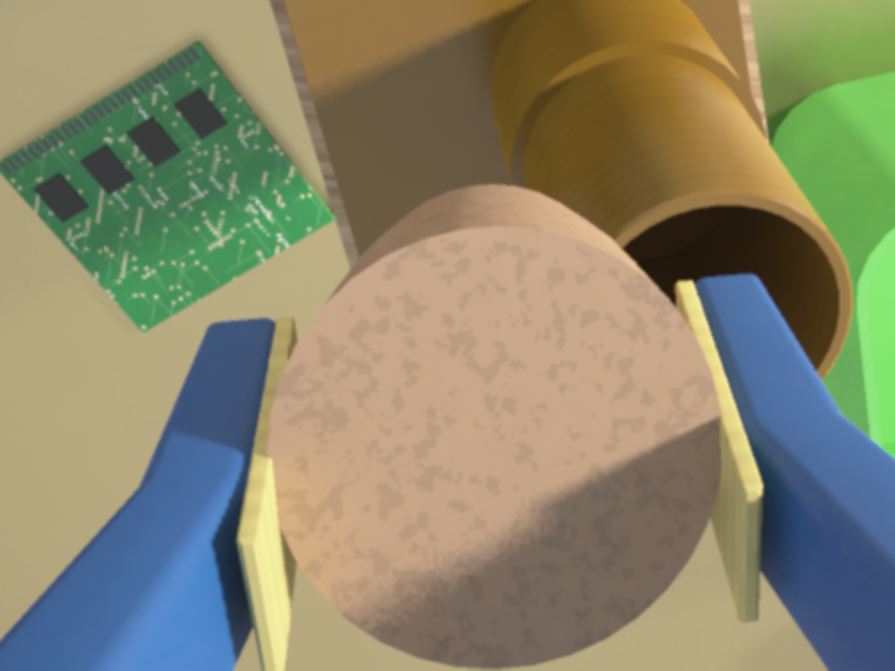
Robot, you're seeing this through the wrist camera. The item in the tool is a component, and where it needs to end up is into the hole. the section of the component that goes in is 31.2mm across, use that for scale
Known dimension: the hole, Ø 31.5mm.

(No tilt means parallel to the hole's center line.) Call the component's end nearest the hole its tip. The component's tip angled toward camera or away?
away
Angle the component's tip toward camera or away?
toward
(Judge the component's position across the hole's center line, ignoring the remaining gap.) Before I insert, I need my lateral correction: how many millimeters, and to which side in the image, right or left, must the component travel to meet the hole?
23 mm, right
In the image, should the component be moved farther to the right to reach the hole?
Yes
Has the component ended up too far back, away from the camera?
No
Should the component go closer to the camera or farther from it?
Farther
